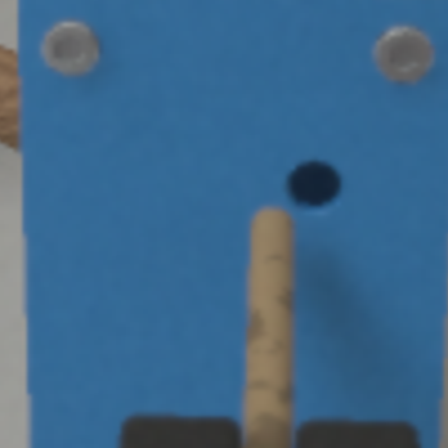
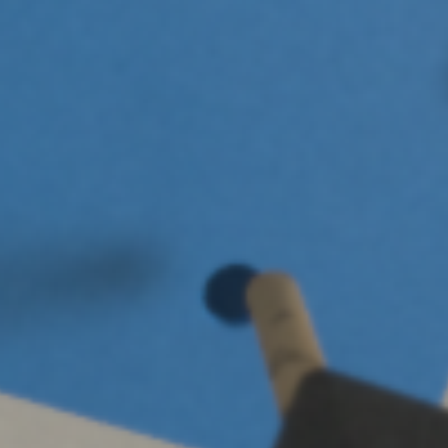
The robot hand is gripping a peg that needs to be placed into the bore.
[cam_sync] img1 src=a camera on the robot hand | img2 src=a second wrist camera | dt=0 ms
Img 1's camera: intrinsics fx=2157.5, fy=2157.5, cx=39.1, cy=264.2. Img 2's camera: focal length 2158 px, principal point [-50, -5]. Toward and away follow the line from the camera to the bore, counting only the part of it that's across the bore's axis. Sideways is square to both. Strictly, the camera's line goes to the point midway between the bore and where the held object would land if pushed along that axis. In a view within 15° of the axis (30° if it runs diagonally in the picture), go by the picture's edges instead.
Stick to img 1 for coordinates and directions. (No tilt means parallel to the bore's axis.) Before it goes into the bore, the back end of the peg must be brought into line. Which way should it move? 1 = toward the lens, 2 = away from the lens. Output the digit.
1
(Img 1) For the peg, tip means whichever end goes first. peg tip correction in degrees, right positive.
2
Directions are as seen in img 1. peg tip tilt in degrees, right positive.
-2
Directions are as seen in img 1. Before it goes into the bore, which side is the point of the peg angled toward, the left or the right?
It's angled toward the left.
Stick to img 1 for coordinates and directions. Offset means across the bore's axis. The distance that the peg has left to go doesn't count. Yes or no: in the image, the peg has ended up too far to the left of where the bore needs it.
Yes
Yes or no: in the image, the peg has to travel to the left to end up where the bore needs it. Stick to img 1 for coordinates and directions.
No
